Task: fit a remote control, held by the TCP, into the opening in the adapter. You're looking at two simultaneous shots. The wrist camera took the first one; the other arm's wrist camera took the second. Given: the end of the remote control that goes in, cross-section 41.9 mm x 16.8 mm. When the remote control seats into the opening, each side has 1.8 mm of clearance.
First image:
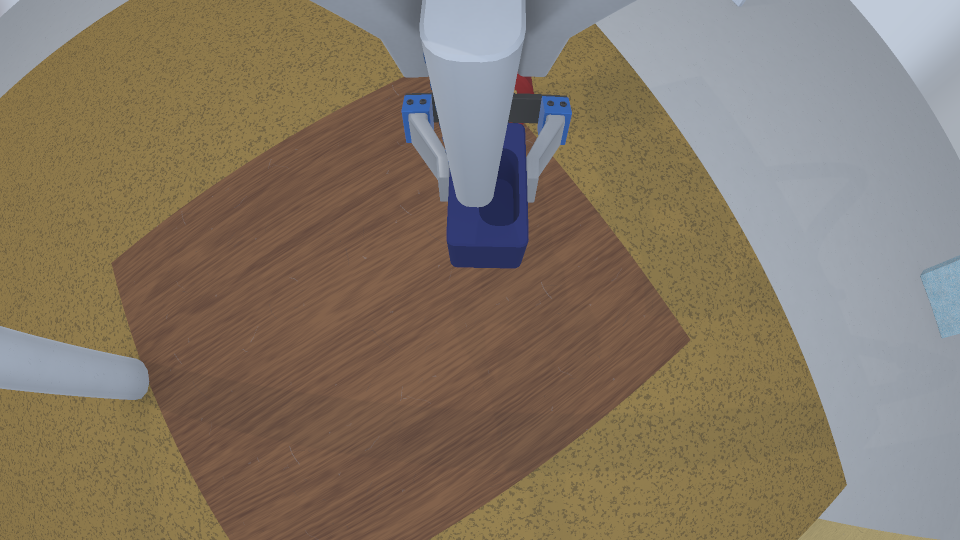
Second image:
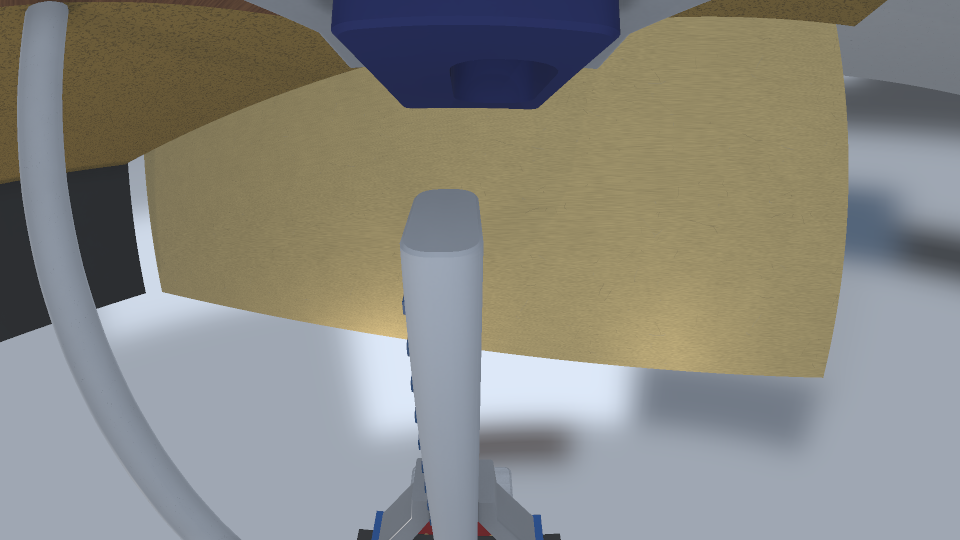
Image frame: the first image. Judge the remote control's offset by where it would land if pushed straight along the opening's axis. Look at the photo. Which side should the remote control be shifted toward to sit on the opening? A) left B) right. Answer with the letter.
B

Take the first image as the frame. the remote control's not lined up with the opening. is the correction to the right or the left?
to the right

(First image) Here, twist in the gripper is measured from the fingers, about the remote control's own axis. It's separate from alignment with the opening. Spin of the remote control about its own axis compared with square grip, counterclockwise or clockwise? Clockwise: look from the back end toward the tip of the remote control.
Clockwise
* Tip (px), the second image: (444, 214)
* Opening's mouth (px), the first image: (499, 185)
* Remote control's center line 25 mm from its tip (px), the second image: (446, 306)
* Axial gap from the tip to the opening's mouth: 29.0 mm
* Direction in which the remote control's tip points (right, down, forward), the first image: [-0.01, 0.03, 1.00]
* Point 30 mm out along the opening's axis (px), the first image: (502, 153)
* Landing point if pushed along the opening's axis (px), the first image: (475, 191)
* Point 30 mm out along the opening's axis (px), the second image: (497, 221)

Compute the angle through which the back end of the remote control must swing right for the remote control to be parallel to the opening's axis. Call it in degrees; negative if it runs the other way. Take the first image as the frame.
-1

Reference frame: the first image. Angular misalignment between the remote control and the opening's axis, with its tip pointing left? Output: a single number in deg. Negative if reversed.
1
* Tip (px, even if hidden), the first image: (475, 161)
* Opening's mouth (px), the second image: (498, 86)
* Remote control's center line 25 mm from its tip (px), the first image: (475, 143)
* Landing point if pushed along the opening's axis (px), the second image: (444, 89)

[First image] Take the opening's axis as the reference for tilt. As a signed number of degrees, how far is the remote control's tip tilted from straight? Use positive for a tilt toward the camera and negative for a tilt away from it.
-15°

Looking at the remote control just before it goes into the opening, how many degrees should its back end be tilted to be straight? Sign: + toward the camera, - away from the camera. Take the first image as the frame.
-15°

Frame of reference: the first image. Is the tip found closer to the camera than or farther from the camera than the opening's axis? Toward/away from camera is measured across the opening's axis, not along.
Closer

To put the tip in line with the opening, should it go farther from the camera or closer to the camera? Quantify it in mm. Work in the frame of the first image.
4.3 mm farther
